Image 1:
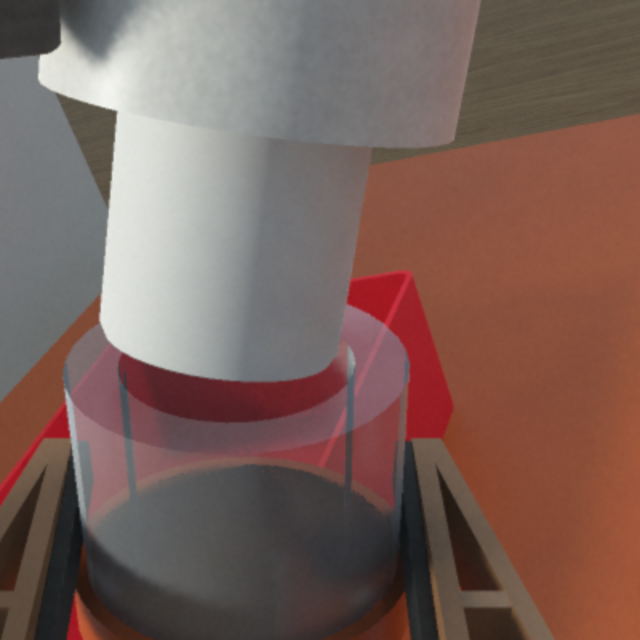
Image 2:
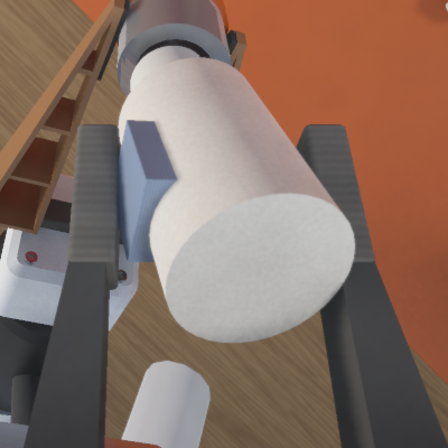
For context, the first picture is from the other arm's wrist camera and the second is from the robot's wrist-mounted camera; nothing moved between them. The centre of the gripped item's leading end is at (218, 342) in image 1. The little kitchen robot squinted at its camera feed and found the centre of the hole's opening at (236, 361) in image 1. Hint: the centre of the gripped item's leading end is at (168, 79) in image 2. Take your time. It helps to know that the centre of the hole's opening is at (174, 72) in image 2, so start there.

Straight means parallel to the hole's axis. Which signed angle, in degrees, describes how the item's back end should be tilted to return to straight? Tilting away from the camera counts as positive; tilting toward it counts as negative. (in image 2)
+6°
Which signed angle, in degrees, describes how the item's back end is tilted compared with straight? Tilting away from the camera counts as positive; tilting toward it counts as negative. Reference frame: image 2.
-6°
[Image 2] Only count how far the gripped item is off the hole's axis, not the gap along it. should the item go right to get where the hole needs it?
yes
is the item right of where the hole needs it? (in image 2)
no
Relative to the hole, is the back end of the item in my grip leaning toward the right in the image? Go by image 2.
Yes
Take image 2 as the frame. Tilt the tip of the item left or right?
Right
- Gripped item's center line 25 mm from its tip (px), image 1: (256, 42)
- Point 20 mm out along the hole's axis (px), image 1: (229, 141)
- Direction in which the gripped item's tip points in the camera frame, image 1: [-0.14, 0.91, 0.40]
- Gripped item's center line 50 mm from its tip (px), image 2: (229, 204)
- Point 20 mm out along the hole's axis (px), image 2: (177, 121)
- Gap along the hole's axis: 2 mm
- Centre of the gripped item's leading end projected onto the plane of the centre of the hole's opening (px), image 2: (168, 73)
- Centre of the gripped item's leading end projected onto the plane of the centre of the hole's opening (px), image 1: (220, 367)
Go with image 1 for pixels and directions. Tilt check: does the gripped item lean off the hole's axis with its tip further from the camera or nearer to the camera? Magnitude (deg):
Nearer, 10°
